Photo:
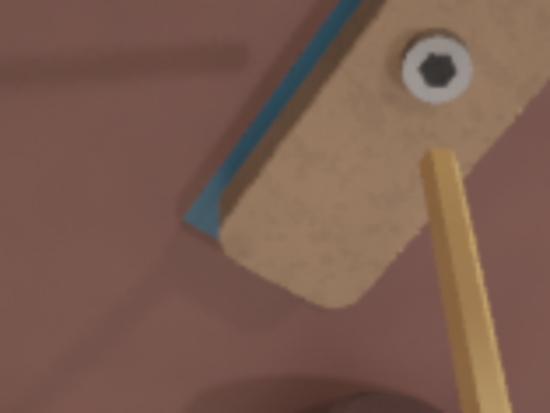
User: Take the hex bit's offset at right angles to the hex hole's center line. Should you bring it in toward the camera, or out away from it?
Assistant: In toward the camera
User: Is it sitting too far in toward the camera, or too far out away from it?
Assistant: Too far out away from it
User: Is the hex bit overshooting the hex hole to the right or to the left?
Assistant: left
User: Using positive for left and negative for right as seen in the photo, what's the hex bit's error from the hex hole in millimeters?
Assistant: +2.3 mm
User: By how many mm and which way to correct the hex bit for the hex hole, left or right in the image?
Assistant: 2.3 mm right
